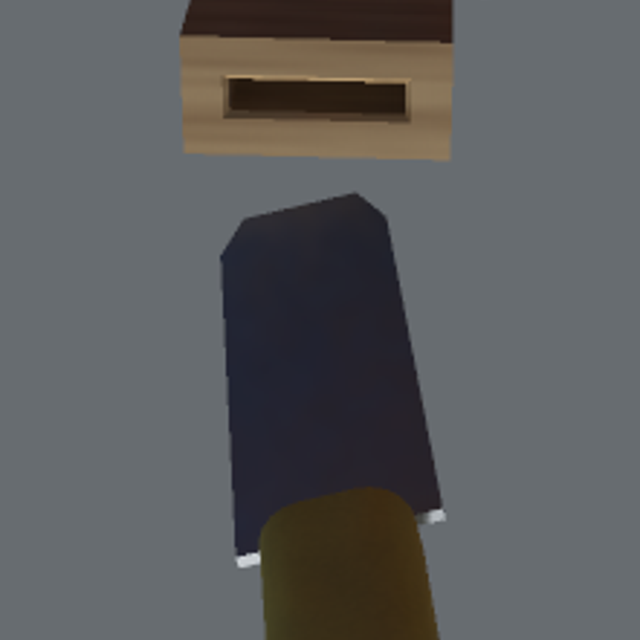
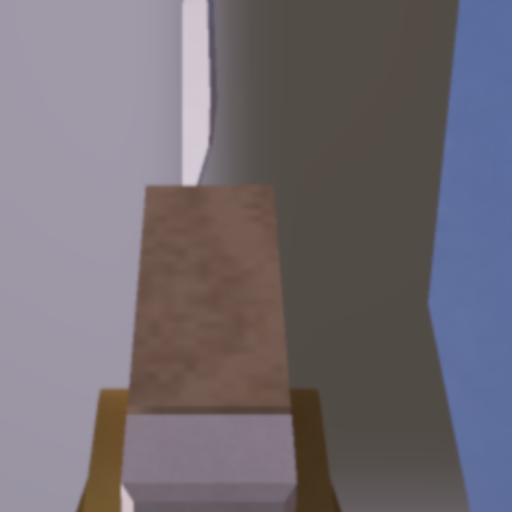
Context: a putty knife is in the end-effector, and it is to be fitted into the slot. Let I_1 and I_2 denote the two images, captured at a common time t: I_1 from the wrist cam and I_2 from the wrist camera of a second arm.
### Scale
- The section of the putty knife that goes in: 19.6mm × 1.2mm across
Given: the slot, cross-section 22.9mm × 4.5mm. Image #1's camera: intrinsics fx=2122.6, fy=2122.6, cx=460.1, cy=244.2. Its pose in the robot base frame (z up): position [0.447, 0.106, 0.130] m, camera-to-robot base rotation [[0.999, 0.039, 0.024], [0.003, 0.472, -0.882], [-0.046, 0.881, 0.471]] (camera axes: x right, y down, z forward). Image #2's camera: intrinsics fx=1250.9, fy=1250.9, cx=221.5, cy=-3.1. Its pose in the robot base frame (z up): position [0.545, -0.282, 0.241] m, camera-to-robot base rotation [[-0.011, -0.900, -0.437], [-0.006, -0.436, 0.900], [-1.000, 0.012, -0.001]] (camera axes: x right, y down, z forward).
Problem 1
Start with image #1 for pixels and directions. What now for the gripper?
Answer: Tilt the putty knife's back end 7 degrees to the left, pivoting on its tip. Twist it 13 degrees clockwise, as seen from its back end. Move the putty knife 0.15 cm nearer to the camera. Then slide it straight in.
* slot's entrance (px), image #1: [316, 99]
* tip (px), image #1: [300, 207]
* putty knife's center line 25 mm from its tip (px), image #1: [314, 317]
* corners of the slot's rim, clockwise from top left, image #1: [228, 80], [405, 85], [404, 117], [229, 112]
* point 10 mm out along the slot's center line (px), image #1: [312, 132]
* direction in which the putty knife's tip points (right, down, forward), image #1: [-0.12, -0.49, 0.86]
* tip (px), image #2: [200, 178]
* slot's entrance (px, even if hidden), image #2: [209, 292]
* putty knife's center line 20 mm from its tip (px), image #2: [198, 100]
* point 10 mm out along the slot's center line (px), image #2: [209, 247]
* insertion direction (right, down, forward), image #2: [0.01, 0.44, -0.90]
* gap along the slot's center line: 2.80 cm
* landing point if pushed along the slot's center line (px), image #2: [198, 294]
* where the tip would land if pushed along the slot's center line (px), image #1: [314, 109]
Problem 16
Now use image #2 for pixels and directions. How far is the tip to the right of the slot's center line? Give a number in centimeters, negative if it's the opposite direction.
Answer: -0.14
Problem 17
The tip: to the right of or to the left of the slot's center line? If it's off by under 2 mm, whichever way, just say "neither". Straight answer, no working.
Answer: neither
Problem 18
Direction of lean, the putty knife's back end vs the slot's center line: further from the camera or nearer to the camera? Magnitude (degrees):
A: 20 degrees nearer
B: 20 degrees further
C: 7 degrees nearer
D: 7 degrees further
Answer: C
